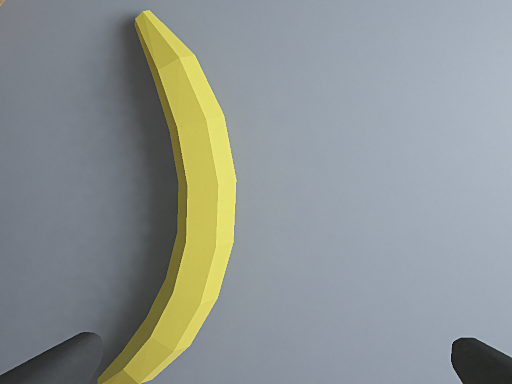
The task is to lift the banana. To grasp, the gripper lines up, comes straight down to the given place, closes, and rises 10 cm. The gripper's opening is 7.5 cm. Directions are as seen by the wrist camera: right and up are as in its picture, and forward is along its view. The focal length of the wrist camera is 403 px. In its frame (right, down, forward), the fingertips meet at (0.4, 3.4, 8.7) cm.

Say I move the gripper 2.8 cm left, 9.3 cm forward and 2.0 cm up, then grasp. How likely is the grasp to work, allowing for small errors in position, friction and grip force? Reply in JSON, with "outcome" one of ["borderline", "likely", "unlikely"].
{"outcome": "borderline"}

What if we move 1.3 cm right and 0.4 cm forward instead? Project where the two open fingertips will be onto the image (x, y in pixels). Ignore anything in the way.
(165, 340) and (502, 345)

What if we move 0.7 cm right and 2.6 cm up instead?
(136, 228) and (486, 229)
